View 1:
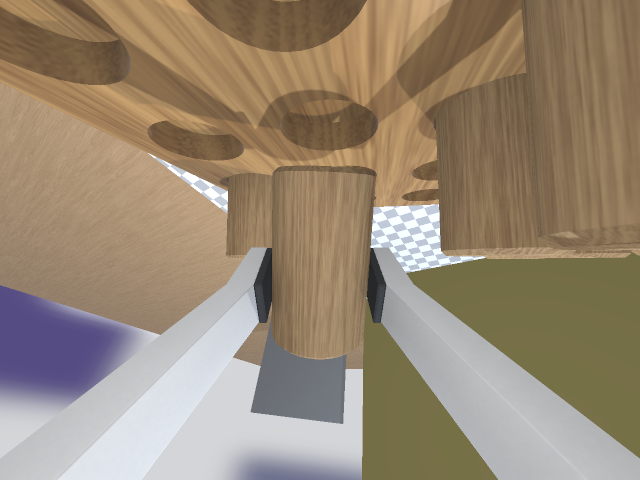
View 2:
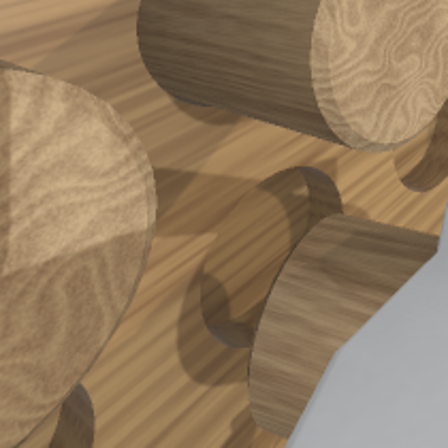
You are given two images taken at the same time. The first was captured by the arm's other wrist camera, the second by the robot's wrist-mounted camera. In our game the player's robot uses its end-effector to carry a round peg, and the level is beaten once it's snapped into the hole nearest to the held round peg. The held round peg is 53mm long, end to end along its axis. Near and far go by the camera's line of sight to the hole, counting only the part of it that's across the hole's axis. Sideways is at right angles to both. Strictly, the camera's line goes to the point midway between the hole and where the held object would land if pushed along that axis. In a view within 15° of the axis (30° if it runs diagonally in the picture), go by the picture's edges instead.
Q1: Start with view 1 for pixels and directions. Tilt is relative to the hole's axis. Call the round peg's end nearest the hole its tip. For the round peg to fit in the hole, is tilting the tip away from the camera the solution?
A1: Yes
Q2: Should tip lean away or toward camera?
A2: away
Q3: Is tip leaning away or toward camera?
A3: toward
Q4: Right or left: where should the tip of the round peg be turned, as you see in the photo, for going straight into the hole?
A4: left
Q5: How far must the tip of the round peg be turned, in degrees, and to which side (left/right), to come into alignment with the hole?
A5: 3 degrees, left
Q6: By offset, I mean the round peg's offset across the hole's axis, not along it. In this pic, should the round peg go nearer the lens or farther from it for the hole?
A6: Farther
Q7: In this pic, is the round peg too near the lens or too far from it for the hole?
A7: Too near
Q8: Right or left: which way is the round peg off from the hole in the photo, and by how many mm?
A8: Left, 1 mm
